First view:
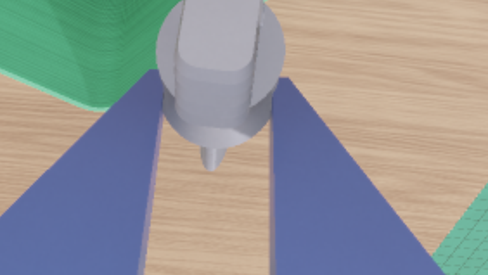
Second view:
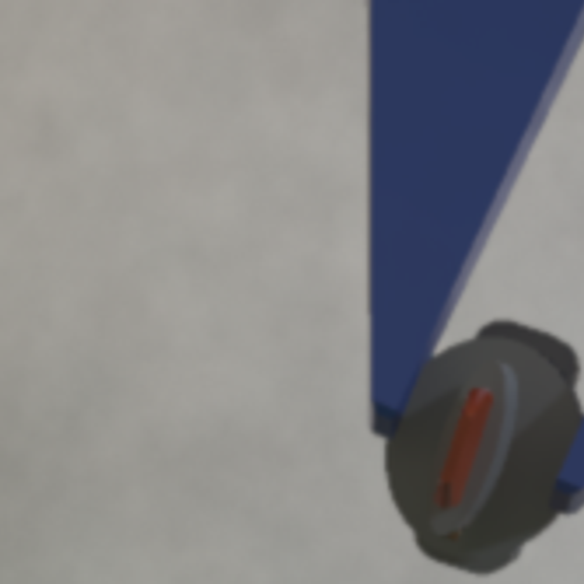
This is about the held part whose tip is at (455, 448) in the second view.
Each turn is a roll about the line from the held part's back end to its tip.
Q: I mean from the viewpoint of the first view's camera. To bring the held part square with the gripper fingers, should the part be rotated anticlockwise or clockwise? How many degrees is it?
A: anticlockwise, 4.3 deg
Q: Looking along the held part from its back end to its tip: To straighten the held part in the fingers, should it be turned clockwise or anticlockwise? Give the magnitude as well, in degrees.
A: anticlockwise, 4.3 deg
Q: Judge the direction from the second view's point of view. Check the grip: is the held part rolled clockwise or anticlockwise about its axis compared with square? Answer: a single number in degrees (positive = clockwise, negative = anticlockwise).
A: -4.3
